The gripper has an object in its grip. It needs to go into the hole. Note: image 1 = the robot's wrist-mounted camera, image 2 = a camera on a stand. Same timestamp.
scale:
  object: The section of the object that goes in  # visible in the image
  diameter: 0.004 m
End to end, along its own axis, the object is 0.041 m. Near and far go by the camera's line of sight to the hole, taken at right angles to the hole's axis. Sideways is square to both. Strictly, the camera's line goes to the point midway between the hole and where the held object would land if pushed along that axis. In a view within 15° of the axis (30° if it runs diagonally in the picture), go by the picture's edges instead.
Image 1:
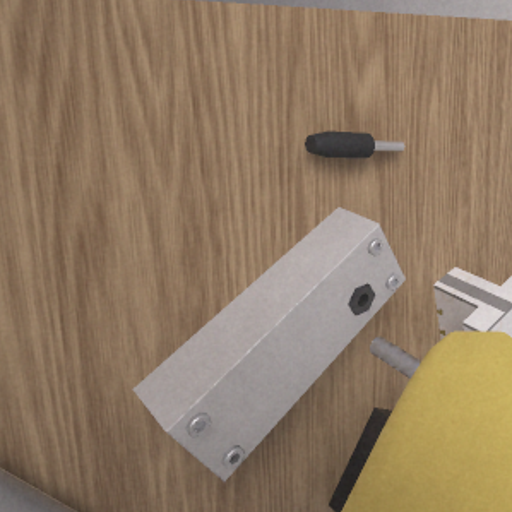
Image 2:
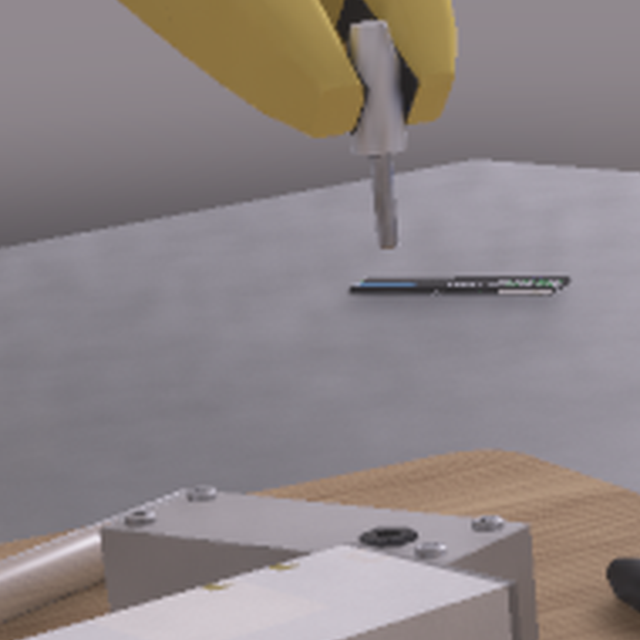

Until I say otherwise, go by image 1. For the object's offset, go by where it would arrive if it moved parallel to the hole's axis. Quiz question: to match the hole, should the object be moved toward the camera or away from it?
Away from it
